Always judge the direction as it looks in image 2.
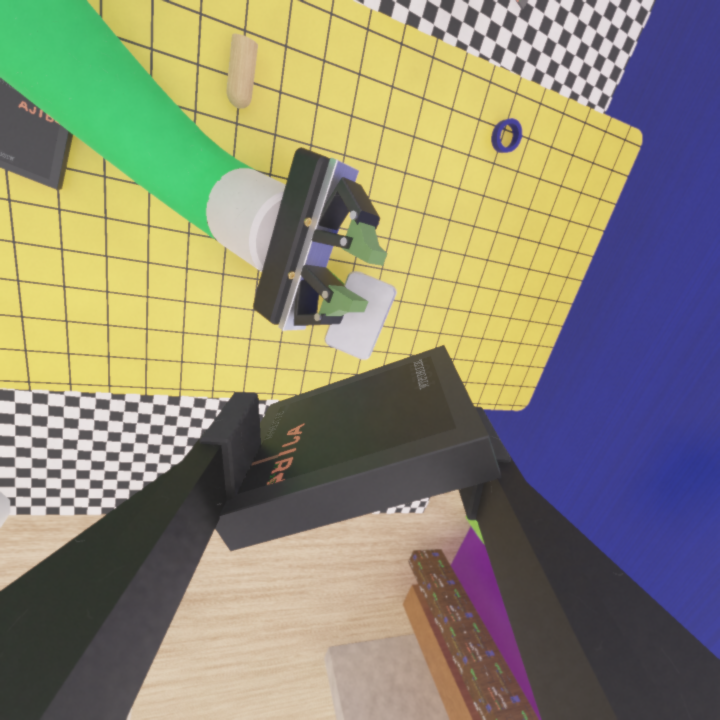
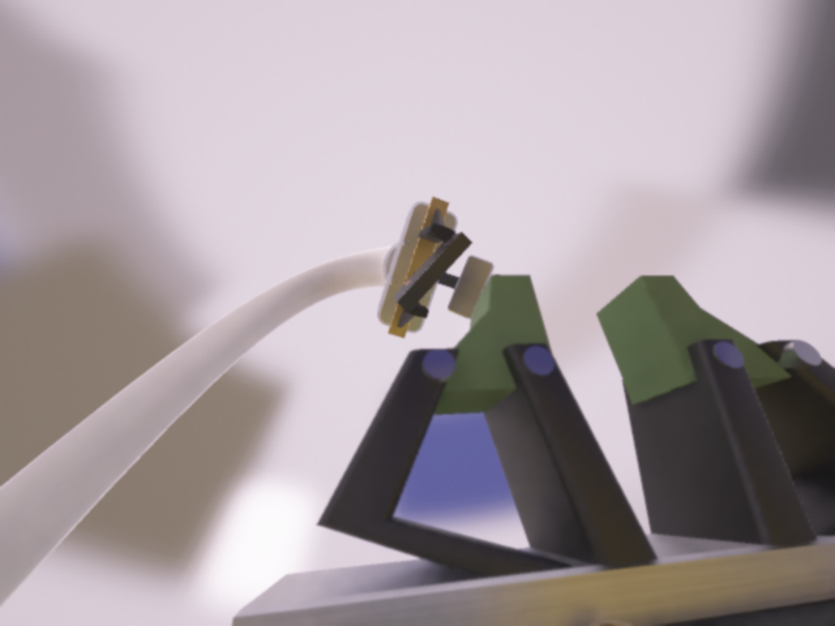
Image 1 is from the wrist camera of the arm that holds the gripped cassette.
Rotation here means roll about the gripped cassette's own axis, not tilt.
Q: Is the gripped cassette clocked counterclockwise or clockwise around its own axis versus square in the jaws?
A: Clockwise
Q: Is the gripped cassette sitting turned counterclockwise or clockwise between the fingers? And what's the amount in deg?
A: Clockwise, 25°
